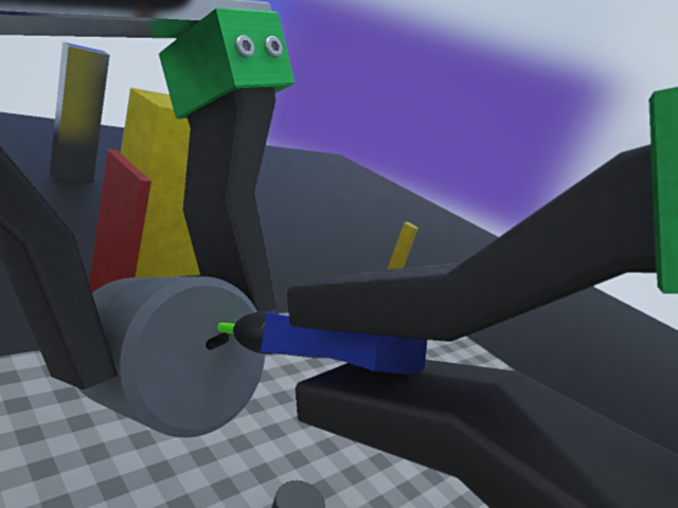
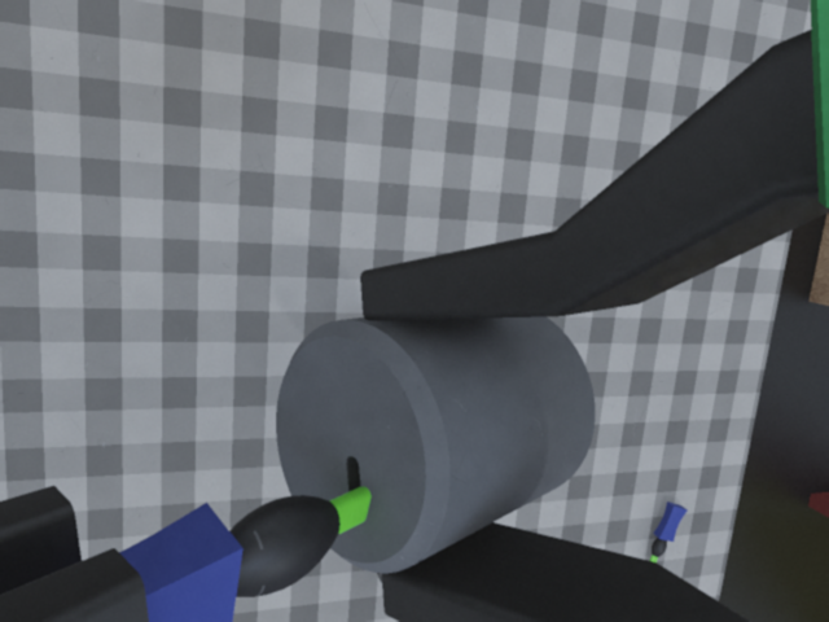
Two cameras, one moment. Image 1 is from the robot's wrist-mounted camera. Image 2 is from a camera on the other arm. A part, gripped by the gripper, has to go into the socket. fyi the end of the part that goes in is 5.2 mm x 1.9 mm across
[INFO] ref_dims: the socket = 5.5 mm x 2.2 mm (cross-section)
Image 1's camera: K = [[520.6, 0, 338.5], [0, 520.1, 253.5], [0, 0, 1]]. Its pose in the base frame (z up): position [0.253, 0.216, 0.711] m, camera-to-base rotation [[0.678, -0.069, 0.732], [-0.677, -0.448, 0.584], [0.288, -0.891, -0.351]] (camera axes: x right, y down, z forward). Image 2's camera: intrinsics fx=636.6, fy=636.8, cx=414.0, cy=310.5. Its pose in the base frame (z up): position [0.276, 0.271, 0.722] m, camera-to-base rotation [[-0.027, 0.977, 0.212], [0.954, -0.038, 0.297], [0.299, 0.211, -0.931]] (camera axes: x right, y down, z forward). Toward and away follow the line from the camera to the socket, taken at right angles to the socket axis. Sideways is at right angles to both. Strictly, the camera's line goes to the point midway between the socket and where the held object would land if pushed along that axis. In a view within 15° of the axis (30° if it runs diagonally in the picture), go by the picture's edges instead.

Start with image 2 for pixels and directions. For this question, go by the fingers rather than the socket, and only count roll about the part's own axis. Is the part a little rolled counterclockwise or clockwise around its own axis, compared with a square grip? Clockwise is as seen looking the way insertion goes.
clockwise

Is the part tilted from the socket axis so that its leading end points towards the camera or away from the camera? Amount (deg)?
towards, 4°

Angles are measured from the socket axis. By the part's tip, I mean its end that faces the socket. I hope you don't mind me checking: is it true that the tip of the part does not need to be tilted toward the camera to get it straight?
Yes

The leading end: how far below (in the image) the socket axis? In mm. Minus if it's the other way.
3.2

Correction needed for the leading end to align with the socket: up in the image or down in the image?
up

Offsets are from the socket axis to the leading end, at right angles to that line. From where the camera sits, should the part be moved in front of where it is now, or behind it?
behind

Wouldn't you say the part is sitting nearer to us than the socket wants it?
Yes

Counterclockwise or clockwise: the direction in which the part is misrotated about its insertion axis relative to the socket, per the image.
clockwise

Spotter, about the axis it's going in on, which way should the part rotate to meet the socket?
Counterclockwise

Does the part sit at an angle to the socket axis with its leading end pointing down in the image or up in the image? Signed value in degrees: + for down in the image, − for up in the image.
-3

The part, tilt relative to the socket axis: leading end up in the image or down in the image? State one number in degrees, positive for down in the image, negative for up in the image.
-3
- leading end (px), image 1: (227, 328)
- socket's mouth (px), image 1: (217, 341)
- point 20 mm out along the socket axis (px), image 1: (276, 350)
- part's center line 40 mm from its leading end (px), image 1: (382, 347)
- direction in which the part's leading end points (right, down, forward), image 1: [-0.75, 0.02, 0.66]
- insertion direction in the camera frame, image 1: [-0.69, 0.04, 0.73]
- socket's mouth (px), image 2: (353, 478)
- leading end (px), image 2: (363, 503)
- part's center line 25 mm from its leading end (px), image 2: (161, 599)
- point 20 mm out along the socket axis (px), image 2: (204, 531)
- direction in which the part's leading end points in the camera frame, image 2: [0.71, -0.15, 0.69]
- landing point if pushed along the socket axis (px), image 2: (365, 502)
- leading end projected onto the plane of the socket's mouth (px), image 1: (226, 328)
